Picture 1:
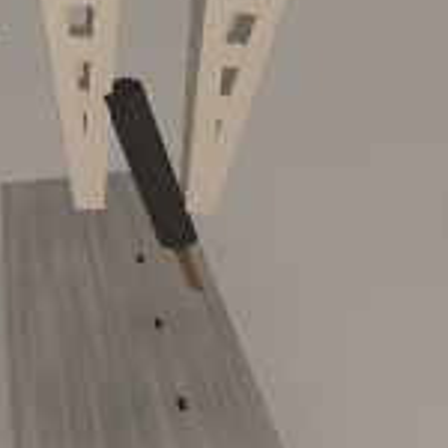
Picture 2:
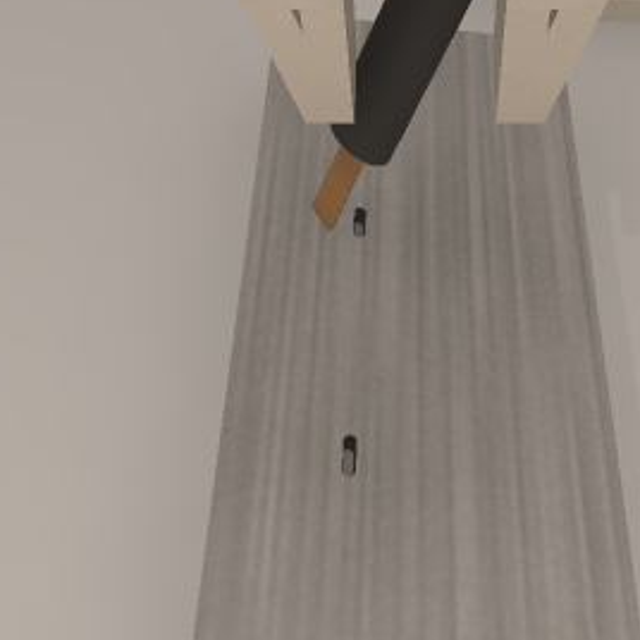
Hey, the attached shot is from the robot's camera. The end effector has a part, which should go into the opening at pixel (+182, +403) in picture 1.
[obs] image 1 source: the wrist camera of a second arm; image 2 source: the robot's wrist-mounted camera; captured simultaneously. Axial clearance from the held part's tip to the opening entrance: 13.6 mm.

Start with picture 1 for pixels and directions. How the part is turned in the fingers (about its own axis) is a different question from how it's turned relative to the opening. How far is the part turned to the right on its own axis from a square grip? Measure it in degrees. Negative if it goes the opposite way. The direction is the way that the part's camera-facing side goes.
32
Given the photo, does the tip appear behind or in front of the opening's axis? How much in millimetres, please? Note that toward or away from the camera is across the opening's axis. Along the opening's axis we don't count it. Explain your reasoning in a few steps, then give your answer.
Picture 1: tip at (196, 288), opening at (182, 403)
Picture 2: tip at (321, 218), opening at (359, 222)
Let g be the gap along the axis, d the offset away from picture 1's camera, and s the offset to the right in picture 1
s ≈ 3.2 mm
In picture 1 it looks 17.8 mm out along the axis: 0.88 g + 0.48 d = 17.8
In picture 2 it looks -0.1 mm out along the axis: 0.66 g - 0.75 d + 0.03 s = -0.1
Solving: g = 13.6 mm, d = 12.2 mm
Answer: behind, 12.2 mm
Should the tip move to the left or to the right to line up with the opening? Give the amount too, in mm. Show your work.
Tip at (196, 288), opening at (182, 403)
Gap along the axis ≈ 13.6 mm
Pushed straight in, it lands at (200, 365)
Its miss has a component of 20.2 px to the right
Scale that way ≈ 6.38 px/mm
Offset = 20.2 / 6.38 = 3.2 mm
Answer: left, 3.2 mm
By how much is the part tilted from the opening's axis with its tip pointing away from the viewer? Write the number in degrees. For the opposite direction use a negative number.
11
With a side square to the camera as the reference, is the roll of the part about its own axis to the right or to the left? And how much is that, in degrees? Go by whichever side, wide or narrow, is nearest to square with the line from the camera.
Unclear from this view: somewhere between 15 degrees left and 43 degrees right. A closer look or another angle would help.
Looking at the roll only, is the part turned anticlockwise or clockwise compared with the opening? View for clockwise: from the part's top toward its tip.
anticlockwise
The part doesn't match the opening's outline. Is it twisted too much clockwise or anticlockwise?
anticlockwise
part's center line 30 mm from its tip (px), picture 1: (136, 129)
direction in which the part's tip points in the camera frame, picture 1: [0.33, 0.78, 0.53]
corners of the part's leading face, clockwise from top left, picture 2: (310, 205), (316, 204), (332, 231), (327, 231)
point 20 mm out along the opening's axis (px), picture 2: (379, 90)
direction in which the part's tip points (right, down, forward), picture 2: [-0.40, 0.74, 0.54]
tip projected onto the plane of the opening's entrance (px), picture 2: (312, 303)
